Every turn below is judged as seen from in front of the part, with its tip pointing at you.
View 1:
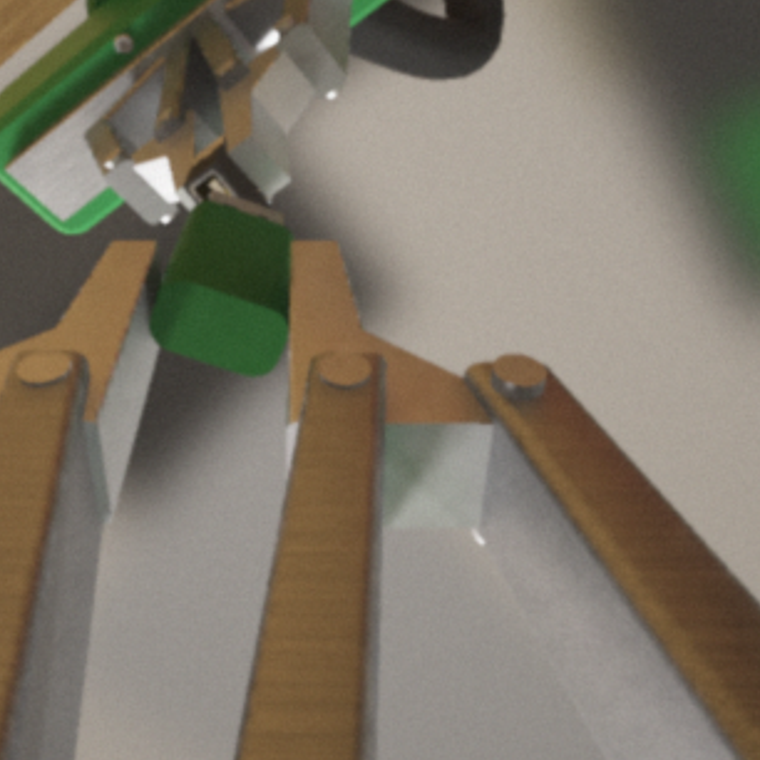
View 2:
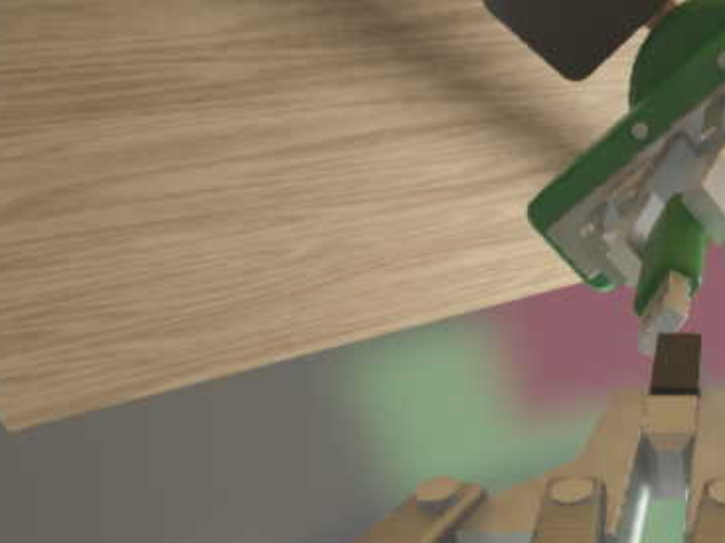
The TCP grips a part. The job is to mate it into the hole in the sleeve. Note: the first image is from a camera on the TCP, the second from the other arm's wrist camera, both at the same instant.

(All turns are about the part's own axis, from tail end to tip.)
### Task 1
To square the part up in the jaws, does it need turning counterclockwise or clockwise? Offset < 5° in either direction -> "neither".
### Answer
clockwise
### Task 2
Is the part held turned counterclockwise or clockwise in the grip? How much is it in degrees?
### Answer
20° counterclockwise
